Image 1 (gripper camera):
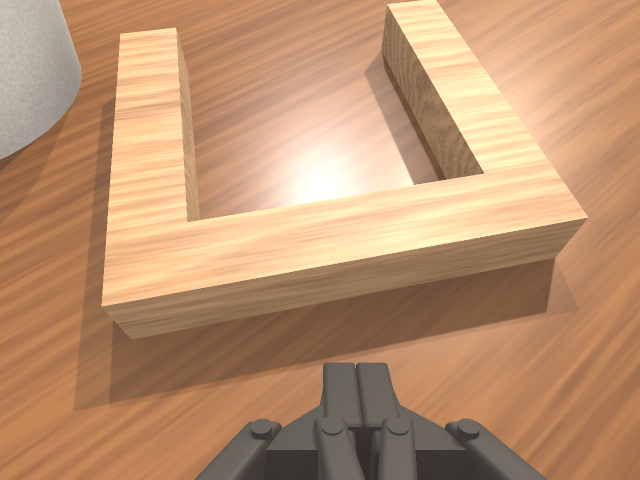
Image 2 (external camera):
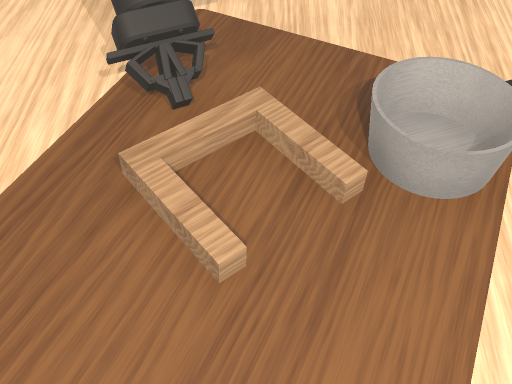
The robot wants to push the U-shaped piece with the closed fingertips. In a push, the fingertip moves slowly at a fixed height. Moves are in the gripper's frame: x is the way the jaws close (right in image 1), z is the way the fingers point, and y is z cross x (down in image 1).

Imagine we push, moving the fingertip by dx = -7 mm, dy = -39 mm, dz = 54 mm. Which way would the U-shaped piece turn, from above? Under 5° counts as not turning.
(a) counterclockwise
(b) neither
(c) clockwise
b

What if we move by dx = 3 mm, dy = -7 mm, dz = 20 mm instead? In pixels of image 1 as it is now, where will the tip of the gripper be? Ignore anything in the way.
(358, 336)
